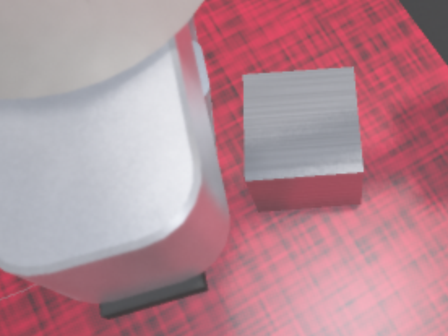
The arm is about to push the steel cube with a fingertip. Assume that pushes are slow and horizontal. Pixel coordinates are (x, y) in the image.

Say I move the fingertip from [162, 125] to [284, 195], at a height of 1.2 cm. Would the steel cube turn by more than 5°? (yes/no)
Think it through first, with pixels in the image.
In the image, it goes mostly right.
The center of mass is at [304, 142]. Projected to the push's height, it's at [305, 150].
The push's line passes below the center of mass.
Pushing right, below the center of mass, turns it counterclockwise.
Answer: yes
